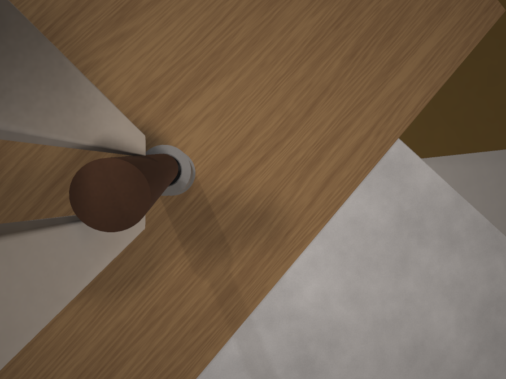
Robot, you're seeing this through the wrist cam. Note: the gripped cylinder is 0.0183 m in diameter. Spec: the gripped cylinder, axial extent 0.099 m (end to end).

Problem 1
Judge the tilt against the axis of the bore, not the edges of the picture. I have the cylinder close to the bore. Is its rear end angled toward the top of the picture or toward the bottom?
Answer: Bottom
